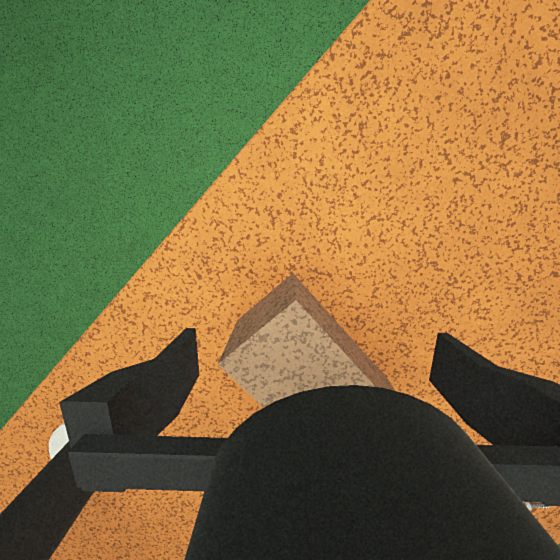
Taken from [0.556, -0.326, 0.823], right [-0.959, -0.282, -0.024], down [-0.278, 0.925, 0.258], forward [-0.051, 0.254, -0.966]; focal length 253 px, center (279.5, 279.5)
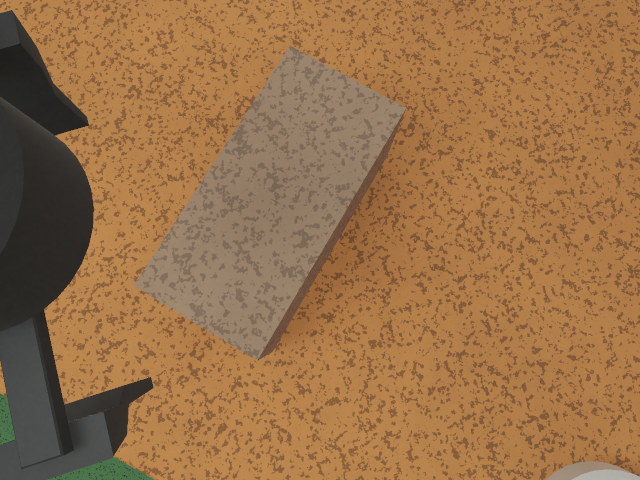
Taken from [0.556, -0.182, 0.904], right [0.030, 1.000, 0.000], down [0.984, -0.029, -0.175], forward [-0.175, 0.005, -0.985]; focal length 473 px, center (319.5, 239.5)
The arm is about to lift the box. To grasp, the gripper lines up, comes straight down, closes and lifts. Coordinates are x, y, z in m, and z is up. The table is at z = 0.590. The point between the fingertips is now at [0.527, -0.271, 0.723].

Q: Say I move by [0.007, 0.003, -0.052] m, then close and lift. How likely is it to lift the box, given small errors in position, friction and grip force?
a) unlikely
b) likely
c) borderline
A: a

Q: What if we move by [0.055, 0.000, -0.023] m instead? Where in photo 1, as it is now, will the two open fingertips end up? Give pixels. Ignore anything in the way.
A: [109, 300] and [308, 304]

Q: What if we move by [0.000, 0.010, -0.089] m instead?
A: [232, 303] and [364, 305]
